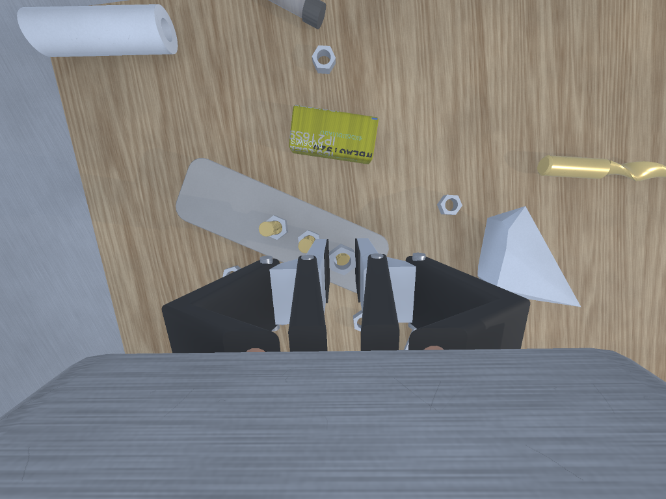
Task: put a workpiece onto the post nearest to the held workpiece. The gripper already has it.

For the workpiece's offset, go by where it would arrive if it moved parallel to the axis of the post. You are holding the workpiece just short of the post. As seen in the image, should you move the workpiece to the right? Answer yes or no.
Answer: Yes
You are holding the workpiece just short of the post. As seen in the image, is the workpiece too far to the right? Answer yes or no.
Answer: No
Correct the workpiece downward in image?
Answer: Yes
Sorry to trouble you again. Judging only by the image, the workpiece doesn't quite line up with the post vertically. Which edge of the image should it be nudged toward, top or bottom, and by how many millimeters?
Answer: Bottom, 3 mm
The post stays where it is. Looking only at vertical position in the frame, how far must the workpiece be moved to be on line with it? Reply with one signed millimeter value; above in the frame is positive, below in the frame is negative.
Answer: -3 mm
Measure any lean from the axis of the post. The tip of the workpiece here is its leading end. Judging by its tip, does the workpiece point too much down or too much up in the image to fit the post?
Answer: up
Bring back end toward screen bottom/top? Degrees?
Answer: Toward screen top, 8°
